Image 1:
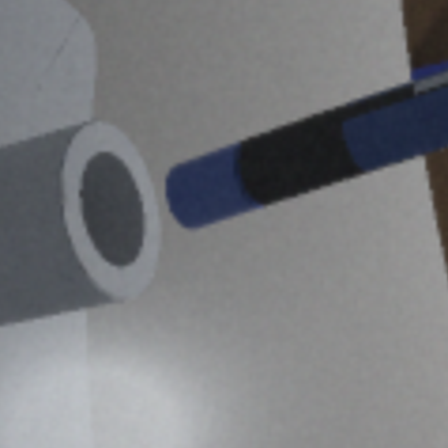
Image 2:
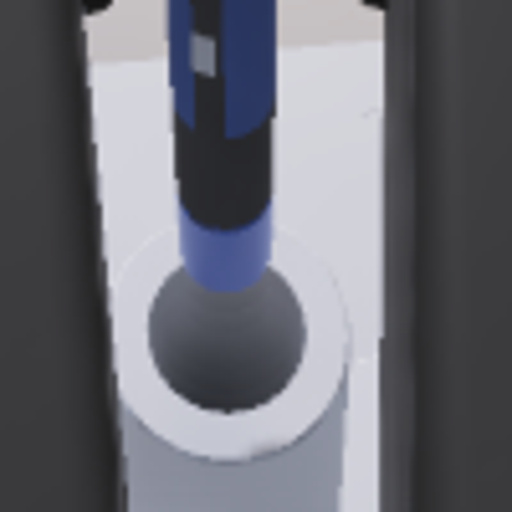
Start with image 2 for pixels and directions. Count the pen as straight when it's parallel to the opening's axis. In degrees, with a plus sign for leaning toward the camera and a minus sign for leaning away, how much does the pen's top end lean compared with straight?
+7°

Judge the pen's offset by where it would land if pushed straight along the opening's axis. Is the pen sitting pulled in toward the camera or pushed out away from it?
Pushed out away from the camera, 1.7 mm.
